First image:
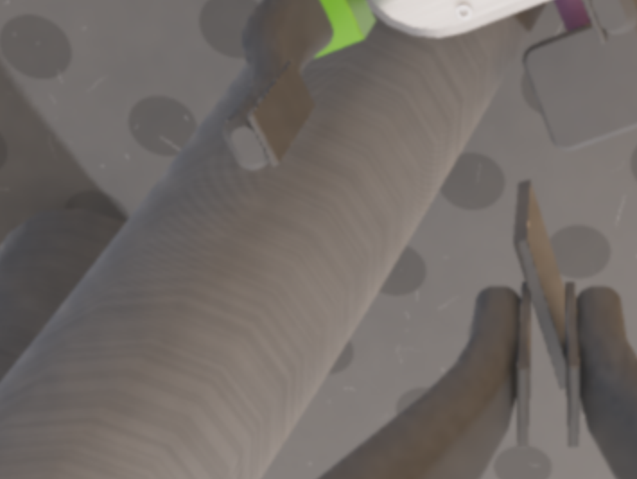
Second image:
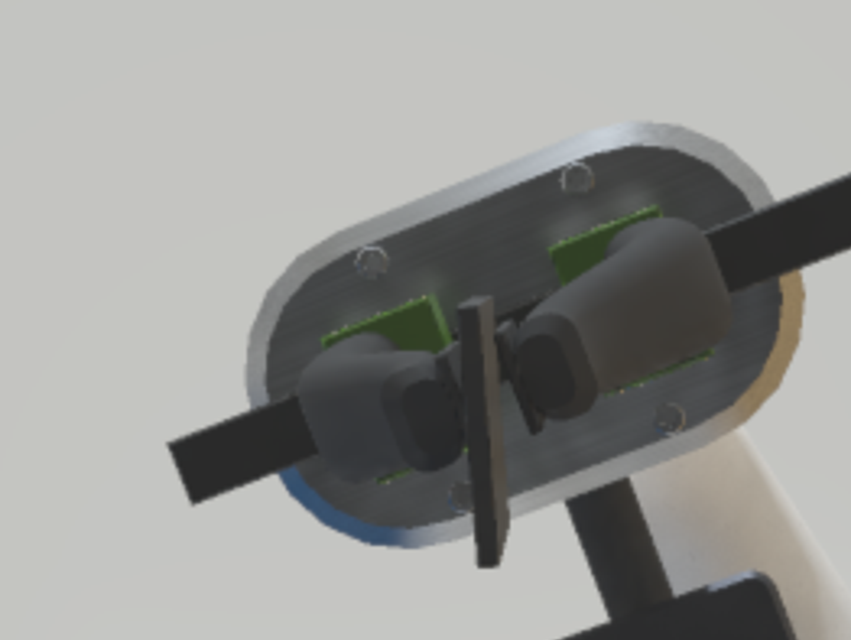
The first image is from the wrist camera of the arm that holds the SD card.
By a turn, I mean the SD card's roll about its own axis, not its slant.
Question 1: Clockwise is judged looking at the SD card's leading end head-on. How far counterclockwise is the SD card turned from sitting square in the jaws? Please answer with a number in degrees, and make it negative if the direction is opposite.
-17
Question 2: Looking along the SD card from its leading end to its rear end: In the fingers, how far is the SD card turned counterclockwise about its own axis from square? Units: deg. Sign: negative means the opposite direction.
-17
